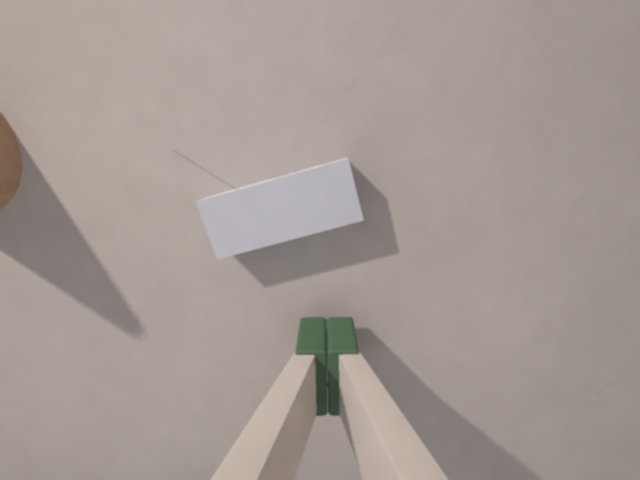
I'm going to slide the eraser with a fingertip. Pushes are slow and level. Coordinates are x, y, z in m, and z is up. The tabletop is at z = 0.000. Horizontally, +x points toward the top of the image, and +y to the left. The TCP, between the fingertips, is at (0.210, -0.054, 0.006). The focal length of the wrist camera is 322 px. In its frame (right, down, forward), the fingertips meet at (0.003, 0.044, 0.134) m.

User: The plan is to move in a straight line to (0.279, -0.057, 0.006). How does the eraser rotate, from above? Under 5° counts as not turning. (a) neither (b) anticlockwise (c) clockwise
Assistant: b
